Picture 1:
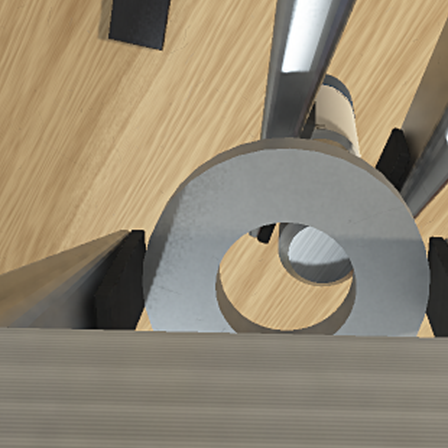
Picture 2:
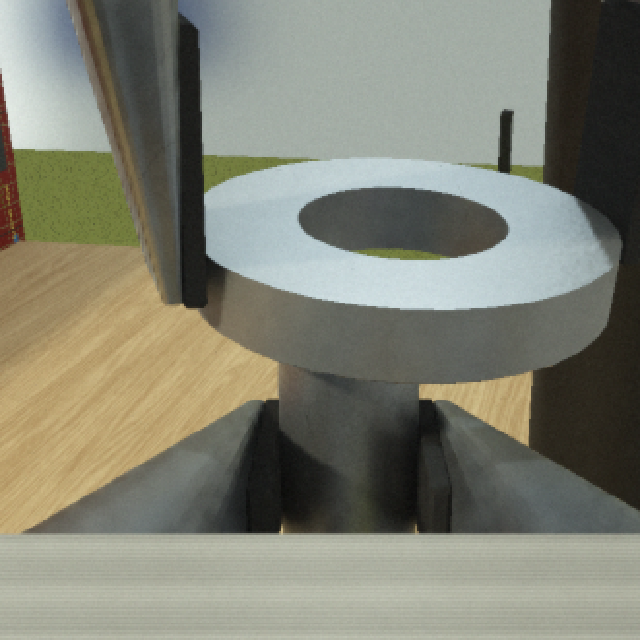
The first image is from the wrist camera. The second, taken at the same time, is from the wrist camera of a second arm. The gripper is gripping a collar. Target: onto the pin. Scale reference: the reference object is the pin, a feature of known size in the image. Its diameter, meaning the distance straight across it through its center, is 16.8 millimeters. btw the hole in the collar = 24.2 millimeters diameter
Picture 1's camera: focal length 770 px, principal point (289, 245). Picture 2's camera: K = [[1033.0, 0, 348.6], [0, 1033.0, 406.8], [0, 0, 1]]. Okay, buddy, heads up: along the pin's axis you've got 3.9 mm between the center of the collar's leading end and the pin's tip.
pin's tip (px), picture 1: (323, 254)
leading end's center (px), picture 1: (286, 270)
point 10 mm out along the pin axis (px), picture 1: (324, 283)
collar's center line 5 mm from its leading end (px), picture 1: (286, 281)
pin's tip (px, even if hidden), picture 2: (348, 326)
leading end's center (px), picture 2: (398, 286)
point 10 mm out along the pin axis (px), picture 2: (348, 241)
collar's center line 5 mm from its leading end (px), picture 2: (401, 246)
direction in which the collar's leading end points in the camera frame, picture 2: [-0.04, 0.87, 0.50]
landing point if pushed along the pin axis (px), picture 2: (398, 318)
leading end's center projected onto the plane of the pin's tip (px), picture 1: (286, 259)

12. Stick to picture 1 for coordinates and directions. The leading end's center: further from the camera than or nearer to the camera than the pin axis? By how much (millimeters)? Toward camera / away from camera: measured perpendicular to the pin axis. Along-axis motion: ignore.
1.1 mm further

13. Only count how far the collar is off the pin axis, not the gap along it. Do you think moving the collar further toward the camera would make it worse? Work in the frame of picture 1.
No

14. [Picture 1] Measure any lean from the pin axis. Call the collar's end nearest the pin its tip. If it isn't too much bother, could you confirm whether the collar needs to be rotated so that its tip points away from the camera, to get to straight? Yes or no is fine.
No

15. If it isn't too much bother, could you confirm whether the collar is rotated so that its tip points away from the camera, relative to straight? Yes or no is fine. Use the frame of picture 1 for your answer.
Yes

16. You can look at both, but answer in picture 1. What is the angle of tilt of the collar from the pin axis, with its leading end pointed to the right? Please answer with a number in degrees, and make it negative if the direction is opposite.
-1

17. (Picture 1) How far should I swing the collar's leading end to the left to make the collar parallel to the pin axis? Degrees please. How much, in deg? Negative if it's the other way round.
-1

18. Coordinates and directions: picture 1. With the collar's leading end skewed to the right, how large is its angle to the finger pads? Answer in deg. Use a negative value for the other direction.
0
